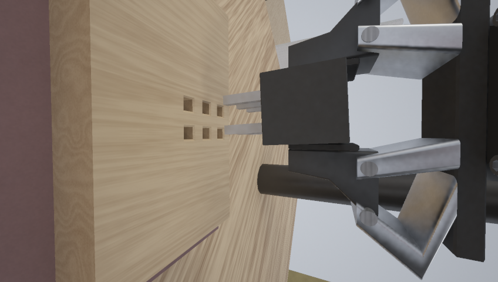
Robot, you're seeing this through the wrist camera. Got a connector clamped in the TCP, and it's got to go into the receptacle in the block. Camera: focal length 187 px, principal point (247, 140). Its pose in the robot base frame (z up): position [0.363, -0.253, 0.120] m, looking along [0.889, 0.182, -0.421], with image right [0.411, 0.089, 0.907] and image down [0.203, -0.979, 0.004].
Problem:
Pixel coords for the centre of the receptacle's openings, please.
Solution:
(207, 120)
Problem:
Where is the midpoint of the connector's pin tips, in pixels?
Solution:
(238, 118)
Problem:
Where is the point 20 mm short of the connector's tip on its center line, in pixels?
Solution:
(280, 114)
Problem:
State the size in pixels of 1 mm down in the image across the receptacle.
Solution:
2.1
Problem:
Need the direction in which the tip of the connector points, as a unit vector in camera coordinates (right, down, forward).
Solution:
[-0.92, 0.04, 0.38]
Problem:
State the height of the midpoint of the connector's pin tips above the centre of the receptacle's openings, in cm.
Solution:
1.46 cm
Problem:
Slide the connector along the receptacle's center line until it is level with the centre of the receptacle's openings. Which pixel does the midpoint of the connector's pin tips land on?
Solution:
(212, 119)
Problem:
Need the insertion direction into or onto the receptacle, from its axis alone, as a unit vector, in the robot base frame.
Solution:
[0.00, 0.00, -1.00]
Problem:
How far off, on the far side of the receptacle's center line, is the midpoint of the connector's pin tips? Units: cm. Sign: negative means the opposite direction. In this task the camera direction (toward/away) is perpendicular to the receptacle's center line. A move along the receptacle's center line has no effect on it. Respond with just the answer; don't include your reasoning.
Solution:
0.48
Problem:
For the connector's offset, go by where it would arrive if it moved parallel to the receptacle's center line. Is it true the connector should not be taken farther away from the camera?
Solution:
Yes
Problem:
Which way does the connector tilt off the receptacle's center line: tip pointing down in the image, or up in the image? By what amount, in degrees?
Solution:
down, 2.1 degrees
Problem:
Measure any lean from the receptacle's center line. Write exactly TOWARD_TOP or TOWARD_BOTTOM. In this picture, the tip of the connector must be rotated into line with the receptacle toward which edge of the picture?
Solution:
TOWARD_TOP
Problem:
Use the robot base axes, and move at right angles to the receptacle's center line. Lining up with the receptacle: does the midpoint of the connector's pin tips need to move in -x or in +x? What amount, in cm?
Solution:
-x, 0.43 cm
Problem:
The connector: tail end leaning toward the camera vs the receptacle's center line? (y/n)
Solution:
no
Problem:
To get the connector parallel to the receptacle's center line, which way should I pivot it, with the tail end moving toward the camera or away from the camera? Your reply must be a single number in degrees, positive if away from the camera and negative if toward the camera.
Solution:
-2.7
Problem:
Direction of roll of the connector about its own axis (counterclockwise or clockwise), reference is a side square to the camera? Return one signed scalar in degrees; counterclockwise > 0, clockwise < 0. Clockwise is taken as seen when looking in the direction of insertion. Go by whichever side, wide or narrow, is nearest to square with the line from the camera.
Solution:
-7.3
